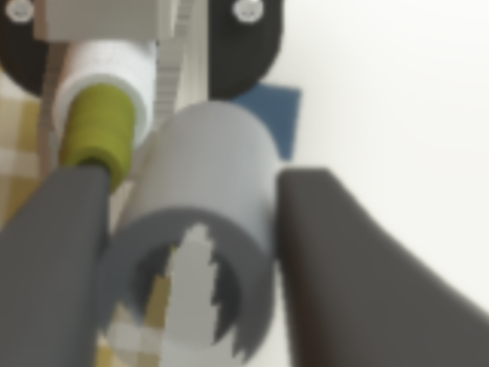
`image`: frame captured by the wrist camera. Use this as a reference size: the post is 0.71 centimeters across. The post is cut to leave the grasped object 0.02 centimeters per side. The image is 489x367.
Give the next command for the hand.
Tilt the grasped object's back end 4° right and 9° away from the camera, pivoting on its leading end. Move the grasped object 11 mm left and 2 mm away from the camera. Then guide it straight on.

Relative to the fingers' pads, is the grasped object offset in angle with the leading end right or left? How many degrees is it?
3° right
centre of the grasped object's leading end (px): [212, 165]
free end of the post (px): [92, 174]
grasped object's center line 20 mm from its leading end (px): [201, 218]
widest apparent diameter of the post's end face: 59 px
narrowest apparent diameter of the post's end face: 55 px
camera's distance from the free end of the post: 14.4 cm
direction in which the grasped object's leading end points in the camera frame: [0.06, -0.08, 1.00]
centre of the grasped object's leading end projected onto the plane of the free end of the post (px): [212, 160]
